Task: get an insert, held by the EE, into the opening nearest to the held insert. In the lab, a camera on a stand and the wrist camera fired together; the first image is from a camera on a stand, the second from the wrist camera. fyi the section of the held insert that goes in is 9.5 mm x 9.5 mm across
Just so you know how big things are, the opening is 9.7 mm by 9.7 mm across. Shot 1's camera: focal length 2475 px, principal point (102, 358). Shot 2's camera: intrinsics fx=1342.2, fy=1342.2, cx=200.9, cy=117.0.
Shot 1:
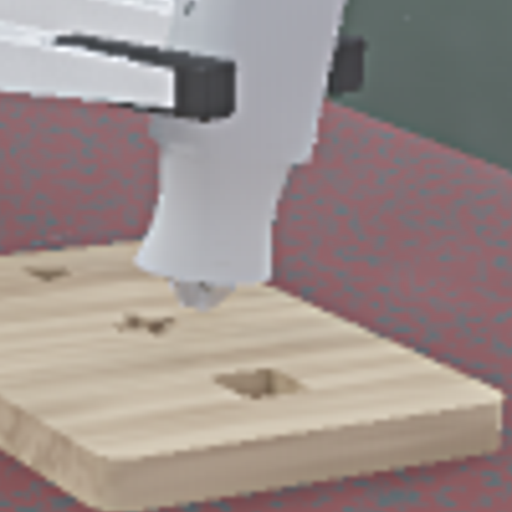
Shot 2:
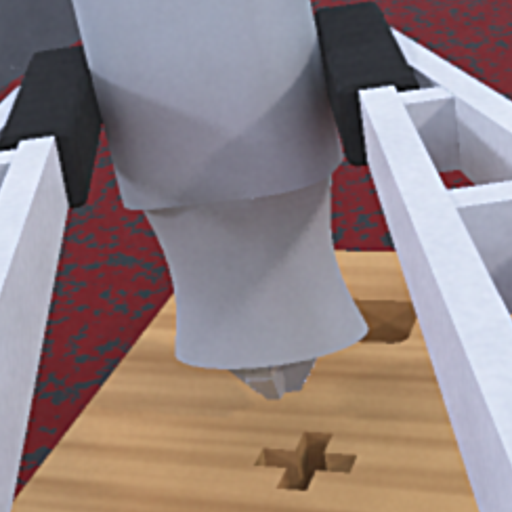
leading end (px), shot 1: (196, 306)
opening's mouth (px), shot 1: (146, 324)
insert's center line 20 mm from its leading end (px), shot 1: (225, 164)
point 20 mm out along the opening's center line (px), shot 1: (153, 181)
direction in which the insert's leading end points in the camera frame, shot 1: [-0.18, 0.93, 0.31]
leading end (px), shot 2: (280, 389)
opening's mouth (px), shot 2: (305, 460)
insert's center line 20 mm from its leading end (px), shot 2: (237, 204)
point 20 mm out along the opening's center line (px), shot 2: (278, 275)
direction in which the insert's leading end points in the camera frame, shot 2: [0.22, 0.95, 0.20]
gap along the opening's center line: 4 mm
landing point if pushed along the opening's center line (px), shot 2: (285, 422)
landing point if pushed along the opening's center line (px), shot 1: (194, 333)
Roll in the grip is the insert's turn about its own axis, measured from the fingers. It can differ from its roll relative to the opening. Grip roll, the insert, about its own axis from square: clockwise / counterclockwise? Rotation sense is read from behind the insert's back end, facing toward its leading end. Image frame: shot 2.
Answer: clockwise
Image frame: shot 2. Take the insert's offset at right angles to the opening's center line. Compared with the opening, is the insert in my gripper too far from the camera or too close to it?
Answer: It's too far from the camera.
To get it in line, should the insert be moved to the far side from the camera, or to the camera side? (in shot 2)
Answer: To the camera side, 7 mm.
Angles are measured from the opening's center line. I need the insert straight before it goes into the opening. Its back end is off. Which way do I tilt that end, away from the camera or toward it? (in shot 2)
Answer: Toward the camera.
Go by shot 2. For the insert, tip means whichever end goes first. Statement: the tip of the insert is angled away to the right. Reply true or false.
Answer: true
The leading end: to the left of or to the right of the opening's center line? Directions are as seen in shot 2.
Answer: left
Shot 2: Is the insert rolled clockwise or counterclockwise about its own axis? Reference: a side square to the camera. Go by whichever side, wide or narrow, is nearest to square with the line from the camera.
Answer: clockwise
